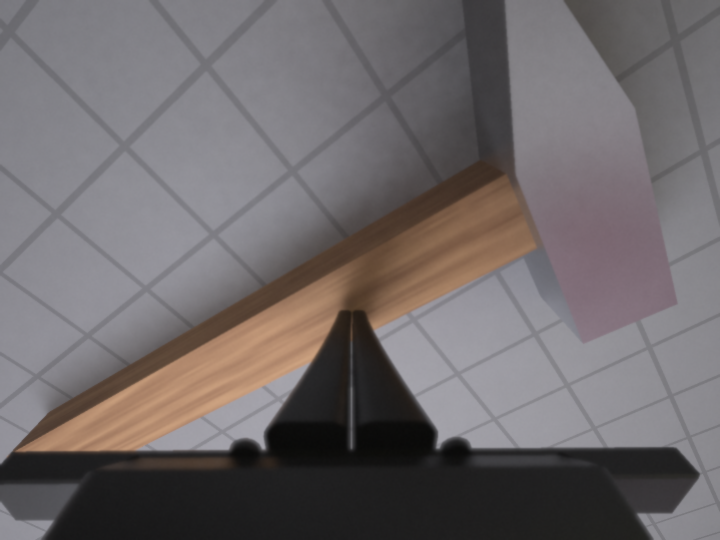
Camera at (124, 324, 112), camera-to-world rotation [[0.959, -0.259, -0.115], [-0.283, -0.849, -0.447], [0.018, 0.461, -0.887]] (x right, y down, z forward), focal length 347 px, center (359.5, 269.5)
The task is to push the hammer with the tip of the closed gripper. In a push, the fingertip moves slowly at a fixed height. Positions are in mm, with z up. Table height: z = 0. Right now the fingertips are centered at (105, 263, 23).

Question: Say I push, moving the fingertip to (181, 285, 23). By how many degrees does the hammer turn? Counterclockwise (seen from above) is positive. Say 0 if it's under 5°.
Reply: 0
